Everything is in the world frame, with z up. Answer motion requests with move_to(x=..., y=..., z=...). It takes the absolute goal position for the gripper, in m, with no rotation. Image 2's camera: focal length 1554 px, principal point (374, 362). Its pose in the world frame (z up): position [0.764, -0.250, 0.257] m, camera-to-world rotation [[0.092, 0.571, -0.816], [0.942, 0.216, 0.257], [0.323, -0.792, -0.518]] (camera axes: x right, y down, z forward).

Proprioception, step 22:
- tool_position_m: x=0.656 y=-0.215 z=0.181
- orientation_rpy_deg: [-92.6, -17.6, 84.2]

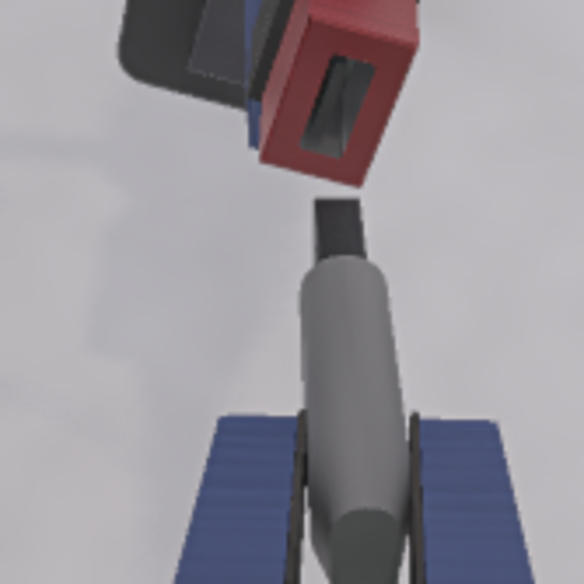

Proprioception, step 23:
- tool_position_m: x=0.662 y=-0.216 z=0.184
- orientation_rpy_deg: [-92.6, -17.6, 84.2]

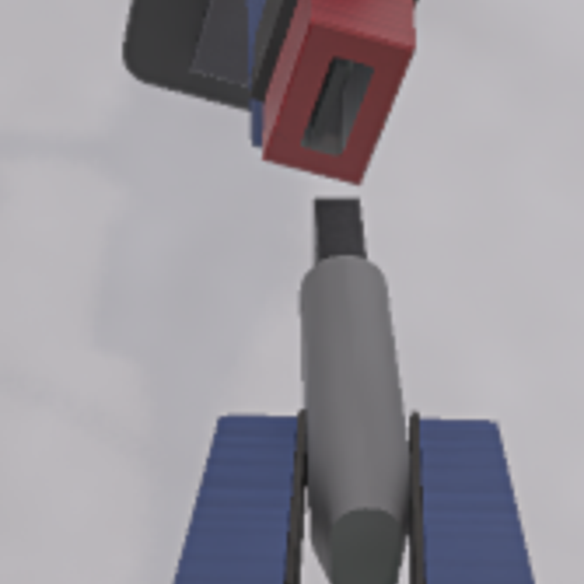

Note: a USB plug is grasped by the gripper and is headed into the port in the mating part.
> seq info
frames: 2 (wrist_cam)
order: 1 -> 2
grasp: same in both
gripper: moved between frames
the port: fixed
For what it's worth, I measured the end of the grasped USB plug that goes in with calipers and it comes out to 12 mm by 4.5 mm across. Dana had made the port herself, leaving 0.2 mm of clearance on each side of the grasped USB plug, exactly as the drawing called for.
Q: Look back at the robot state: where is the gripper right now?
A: x=0.662 y=-0.216 z=0.184
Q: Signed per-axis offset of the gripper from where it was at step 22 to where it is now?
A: x=0.006 y=-0.001 z=0.003
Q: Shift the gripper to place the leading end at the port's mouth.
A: move_to(x=0.638, y=-0.215, z=0.188)
